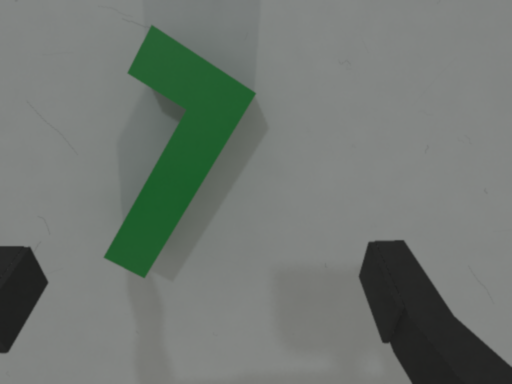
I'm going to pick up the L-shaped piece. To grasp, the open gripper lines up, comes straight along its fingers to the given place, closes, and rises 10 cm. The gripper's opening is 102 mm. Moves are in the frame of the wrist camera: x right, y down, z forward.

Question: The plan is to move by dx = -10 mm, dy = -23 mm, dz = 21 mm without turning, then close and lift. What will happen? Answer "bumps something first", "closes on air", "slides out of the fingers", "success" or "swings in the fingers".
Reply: closes on air
